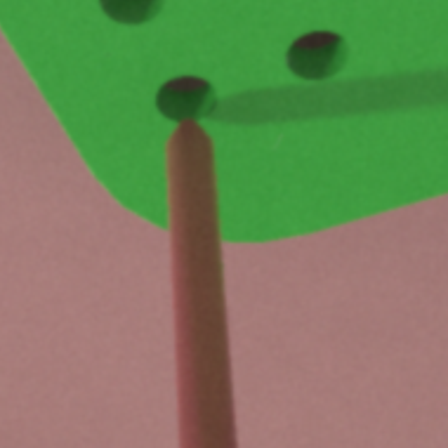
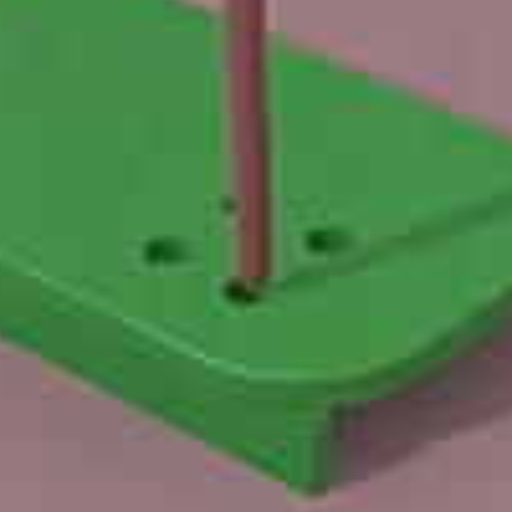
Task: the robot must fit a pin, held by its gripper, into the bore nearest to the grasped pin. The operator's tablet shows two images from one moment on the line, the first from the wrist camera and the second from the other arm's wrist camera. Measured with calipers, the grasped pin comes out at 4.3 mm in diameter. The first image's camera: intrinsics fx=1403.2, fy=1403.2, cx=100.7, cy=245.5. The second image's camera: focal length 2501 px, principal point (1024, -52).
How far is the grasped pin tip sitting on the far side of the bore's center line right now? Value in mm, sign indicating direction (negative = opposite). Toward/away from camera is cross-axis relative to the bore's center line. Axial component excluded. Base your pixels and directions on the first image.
+2

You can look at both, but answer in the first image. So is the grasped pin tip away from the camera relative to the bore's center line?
yes
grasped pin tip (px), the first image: (188, 127)
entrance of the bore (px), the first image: (186, 99)
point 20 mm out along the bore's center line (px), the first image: (196, 266)
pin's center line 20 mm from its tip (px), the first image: (199, 296)
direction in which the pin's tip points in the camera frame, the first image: [0.00, -0.73, 0.68]
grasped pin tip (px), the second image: (256, 284)
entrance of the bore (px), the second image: (249, 289)
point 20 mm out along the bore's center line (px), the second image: (241, 134)
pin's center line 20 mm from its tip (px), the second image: (249, 128)
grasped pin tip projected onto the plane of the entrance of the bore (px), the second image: (256, 297)
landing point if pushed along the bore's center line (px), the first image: (187, 114)
